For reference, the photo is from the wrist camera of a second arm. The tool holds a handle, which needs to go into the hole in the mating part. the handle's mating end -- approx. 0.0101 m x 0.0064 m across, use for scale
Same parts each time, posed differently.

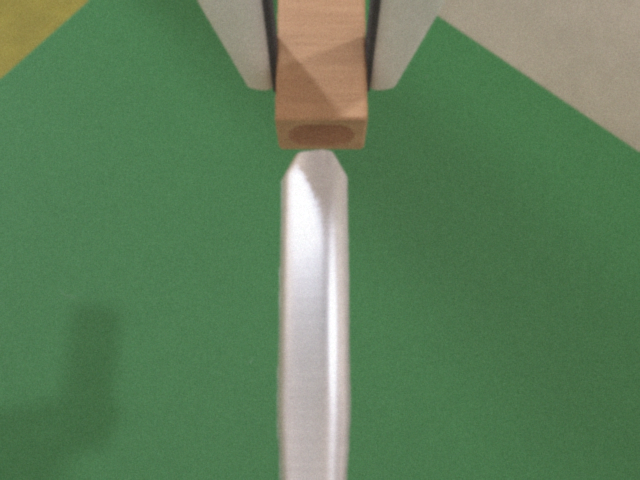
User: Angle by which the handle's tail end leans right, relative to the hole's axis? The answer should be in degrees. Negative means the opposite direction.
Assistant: 0.0
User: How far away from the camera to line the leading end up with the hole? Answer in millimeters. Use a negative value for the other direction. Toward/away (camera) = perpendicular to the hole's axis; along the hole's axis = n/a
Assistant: 14.7
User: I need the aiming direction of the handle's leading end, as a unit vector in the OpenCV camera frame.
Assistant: [0.00, -0.95, 0.30]

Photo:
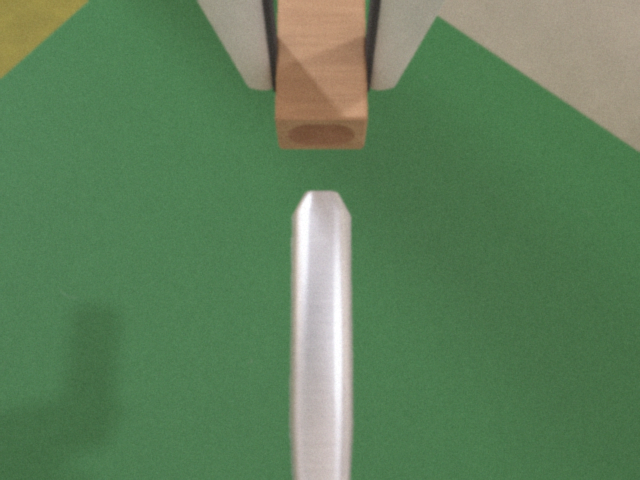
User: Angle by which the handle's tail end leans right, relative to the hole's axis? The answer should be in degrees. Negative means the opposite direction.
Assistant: 0.0
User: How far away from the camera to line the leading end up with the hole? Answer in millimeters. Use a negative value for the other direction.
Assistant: 0.0
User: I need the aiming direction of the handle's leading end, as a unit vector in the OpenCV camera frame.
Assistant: [0.00, -0.95, 0.30]

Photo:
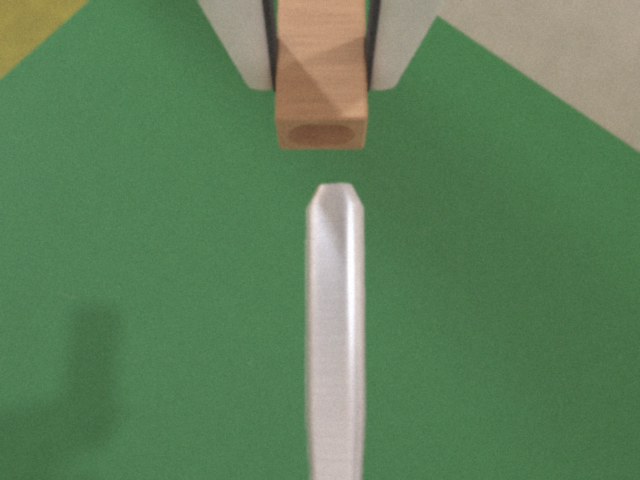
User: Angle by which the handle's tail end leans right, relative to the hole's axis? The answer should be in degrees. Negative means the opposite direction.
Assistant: -0.1
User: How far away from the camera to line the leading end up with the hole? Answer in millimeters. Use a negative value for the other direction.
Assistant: 0.6
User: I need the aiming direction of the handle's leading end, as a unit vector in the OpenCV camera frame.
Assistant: [0.00, -0.98, 0.18]

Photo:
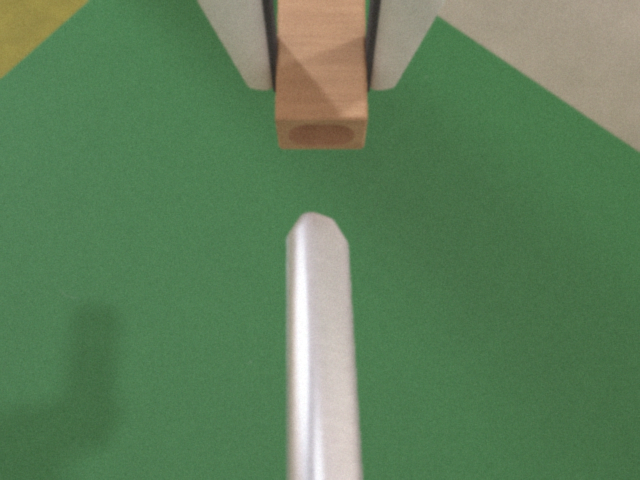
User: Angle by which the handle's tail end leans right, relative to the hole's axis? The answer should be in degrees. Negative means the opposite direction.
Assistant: 1.6
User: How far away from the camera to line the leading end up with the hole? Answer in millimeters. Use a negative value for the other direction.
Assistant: 9.2
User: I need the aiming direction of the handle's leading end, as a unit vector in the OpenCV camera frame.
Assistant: [-0.03, -0.83, 0.56]

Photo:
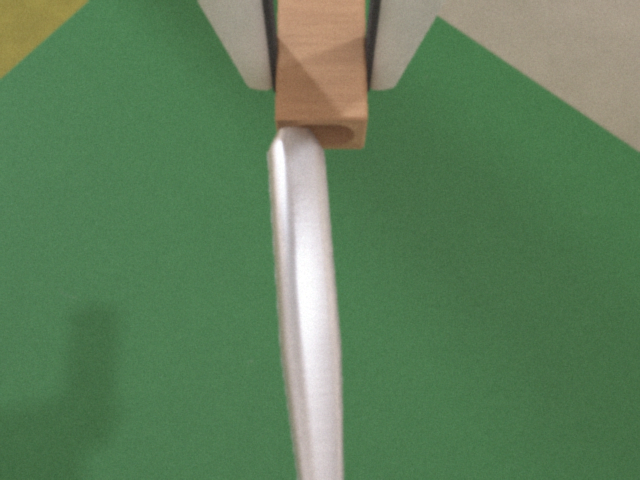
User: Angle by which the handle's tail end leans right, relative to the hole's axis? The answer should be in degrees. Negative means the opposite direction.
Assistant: 4.7
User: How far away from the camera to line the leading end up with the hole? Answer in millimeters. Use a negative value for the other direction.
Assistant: 2.4
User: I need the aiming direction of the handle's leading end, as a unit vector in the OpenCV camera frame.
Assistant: [-0.08, -0.97, 0.25]

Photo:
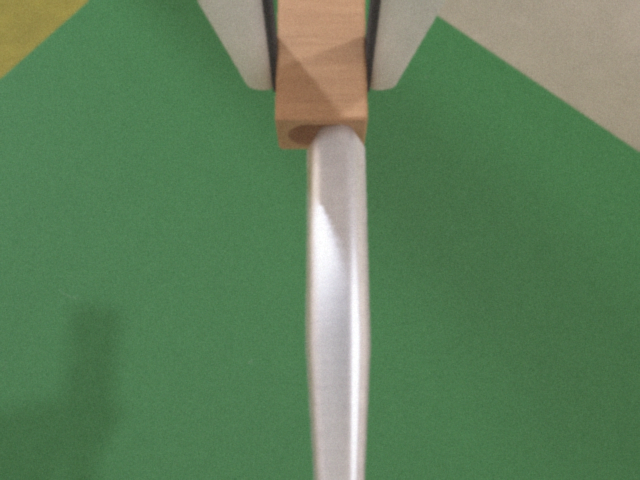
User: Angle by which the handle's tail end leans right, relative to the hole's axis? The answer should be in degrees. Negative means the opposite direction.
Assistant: 0.1
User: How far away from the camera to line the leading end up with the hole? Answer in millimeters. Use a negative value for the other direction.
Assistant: 2.2
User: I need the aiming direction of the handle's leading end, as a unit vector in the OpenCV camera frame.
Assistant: [0.00, -0.92, 0.38]

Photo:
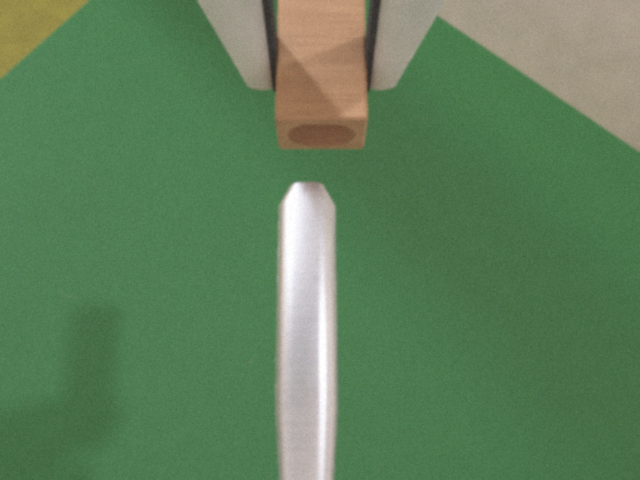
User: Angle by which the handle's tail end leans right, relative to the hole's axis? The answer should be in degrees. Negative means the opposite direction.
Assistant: 0.3
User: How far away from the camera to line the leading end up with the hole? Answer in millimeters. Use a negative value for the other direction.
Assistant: -3.0
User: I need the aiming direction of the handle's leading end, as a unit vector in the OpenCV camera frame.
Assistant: [-0.01, -0.94, 0.35]

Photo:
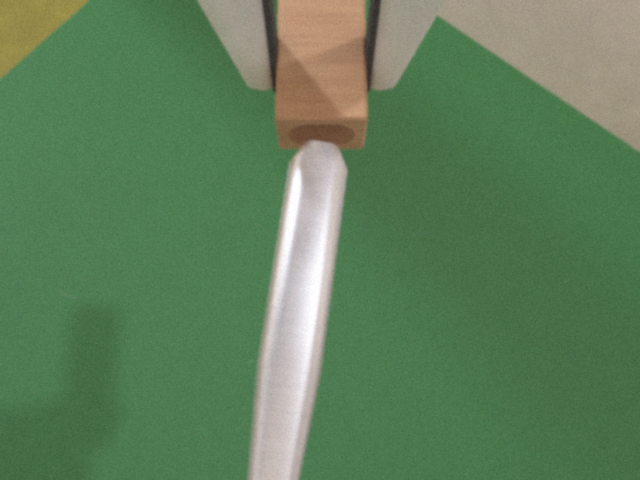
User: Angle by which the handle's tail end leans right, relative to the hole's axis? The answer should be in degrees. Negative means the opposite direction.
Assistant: -7.5
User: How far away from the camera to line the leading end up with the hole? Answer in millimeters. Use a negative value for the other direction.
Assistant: 2.8
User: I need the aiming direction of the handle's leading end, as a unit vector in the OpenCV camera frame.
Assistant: [0.13, -0.94, 0.31]
